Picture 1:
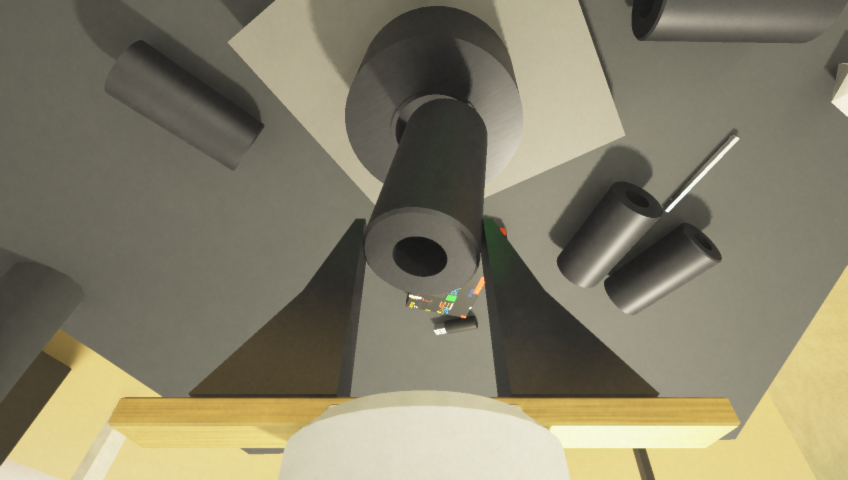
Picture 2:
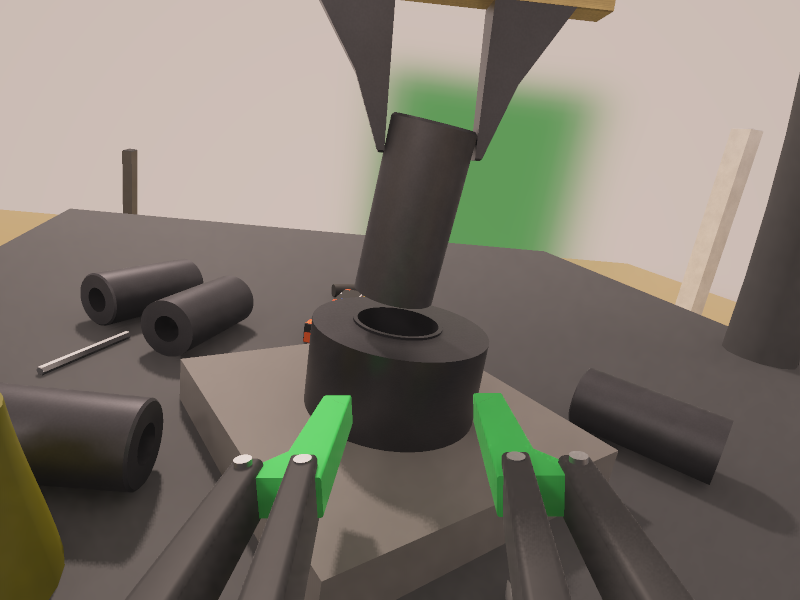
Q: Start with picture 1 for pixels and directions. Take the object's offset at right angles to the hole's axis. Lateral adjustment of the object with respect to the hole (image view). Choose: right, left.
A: Left
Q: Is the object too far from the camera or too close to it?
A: Too close to the camera, by 6.7 mm.
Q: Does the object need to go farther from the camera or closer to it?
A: Farther from the camera, by 6.7 mm.
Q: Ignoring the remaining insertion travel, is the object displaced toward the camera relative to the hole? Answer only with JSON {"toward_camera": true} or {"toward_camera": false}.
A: {"toward_camera": true}
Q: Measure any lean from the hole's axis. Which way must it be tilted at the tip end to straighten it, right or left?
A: left
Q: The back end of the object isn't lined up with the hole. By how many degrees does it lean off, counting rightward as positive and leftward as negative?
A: -5°
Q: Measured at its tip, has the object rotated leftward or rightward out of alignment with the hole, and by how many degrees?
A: Rightward, 5°
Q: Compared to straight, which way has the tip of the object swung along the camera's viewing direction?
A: Away from the camera
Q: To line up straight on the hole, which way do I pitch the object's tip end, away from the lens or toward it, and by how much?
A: Toward the lens, 2°
